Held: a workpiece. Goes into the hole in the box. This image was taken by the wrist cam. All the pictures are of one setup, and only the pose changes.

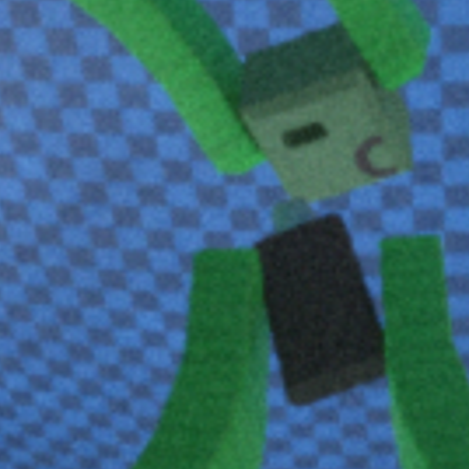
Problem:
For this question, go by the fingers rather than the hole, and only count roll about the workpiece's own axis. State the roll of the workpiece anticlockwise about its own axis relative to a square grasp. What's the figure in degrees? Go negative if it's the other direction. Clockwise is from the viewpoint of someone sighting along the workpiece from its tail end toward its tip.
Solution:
14
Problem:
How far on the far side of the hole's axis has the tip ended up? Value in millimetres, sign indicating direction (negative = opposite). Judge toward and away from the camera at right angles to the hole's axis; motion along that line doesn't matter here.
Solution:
3
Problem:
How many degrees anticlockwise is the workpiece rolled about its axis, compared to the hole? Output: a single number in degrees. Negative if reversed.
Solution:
-5
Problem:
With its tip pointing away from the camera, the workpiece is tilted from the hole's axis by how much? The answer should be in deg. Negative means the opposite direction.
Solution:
4
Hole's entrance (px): (304, 135)

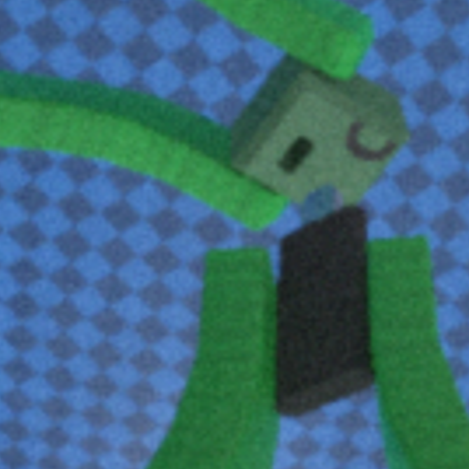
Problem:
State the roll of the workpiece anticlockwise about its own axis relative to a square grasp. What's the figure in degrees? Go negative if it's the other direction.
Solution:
29
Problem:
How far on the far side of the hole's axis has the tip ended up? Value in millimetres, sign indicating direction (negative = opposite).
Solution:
-3
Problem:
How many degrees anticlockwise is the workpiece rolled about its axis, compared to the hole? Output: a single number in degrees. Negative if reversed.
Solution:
-20
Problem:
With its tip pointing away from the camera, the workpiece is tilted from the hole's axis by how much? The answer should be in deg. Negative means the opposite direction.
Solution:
-14
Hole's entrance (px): (295, 155)
